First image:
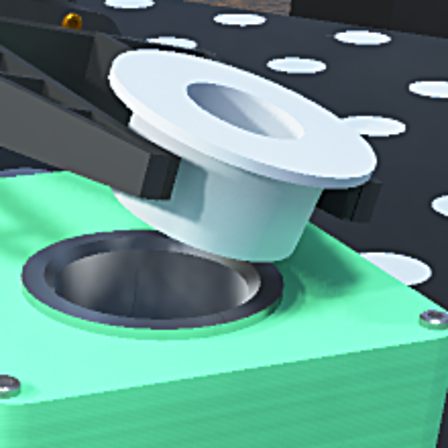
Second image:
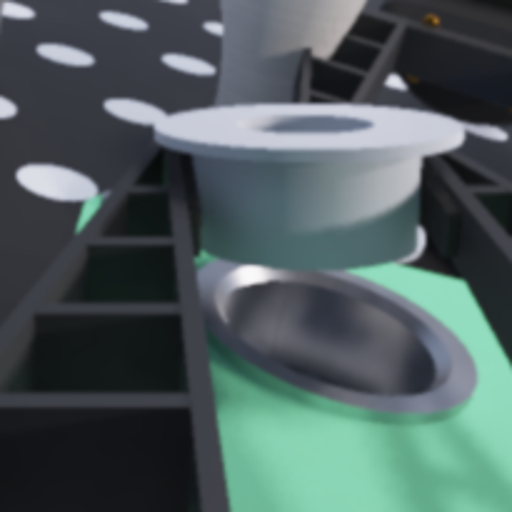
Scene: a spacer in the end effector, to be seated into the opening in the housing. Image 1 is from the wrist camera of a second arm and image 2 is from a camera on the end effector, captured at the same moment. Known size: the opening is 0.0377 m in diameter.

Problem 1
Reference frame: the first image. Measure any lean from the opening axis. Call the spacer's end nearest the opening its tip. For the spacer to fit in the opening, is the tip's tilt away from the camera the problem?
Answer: Yes
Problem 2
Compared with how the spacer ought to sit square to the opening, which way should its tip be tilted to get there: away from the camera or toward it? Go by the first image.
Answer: Toward it
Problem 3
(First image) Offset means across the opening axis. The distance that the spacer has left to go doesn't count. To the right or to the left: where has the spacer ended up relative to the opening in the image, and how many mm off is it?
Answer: To the right, 8.8 mm
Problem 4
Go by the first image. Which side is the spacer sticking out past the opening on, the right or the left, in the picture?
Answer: right
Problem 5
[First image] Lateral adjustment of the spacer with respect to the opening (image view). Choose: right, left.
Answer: Left
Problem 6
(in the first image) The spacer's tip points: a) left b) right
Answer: a
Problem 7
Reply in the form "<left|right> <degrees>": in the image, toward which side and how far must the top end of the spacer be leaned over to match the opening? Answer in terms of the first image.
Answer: left 18
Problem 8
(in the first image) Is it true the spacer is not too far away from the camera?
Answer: No
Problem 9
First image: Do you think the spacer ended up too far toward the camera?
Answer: No
